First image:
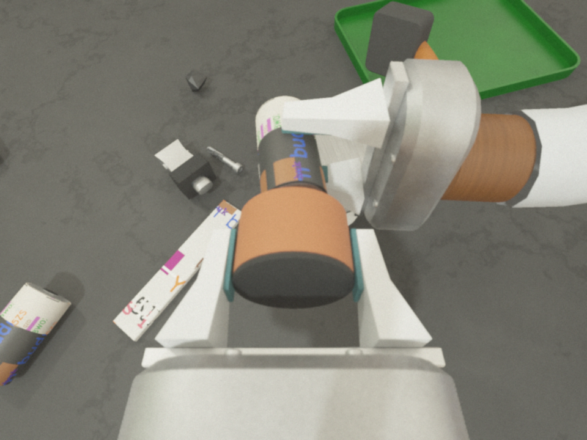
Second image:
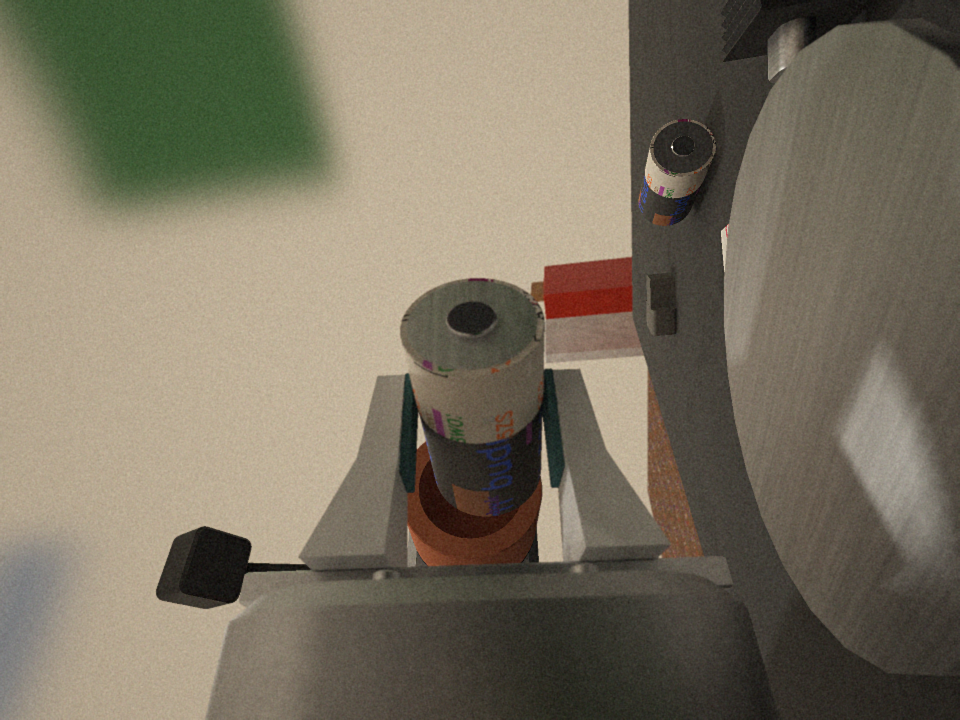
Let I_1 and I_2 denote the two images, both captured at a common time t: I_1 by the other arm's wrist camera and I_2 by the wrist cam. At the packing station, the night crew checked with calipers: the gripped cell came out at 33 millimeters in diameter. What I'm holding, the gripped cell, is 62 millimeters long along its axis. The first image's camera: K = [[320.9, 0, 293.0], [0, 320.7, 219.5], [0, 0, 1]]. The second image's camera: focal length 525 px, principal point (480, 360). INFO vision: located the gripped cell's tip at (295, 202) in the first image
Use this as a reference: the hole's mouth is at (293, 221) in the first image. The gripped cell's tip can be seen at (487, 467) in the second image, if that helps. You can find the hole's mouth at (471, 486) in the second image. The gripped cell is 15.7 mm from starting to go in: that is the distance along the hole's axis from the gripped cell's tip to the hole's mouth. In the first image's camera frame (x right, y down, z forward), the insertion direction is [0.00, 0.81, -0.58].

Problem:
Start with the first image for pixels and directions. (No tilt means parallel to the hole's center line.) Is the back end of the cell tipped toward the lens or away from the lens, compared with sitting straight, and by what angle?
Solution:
Toward the lens, 3°
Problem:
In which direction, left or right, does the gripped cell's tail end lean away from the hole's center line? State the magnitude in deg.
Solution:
7 deg left
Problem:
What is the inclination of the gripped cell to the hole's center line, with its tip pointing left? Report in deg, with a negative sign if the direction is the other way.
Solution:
-7
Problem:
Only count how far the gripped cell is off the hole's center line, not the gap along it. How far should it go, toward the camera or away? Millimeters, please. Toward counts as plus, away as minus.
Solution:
+5.7 mm
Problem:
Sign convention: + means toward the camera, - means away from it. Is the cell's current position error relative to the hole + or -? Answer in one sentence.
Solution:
The error is -.
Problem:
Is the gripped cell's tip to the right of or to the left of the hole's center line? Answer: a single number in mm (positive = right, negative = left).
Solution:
0.9
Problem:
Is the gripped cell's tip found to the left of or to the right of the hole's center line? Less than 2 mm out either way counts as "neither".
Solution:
neither
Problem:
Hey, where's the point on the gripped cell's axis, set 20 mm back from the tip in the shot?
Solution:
(290, 171)
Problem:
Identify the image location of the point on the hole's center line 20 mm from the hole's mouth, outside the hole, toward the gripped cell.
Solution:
(293, 188)
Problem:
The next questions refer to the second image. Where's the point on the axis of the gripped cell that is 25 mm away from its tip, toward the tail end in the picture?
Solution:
(482, 418)
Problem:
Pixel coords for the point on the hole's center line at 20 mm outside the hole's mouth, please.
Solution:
(469, 458)
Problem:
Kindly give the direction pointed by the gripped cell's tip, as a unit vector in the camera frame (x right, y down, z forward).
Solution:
[0.07, 0.69, 0.72]
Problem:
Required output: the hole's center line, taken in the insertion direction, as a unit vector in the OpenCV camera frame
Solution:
[0.02, 0.61, 0.80]
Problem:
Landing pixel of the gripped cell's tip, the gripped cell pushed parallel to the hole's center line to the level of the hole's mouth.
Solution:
(488, 488)
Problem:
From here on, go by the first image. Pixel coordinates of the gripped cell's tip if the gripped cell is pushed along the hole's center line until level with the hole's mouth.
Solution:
(295, 228)
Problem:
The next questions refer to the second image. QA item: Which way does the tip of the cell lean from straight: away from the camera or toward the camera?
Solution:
The tip leans 7° toward the camera.
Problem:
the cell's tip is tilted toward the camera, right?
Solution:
yes
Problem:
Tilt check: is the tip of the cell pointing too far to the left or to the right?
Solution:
right
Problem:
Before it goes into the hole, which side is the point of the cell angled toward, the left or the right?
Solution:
It's angled toward the right.
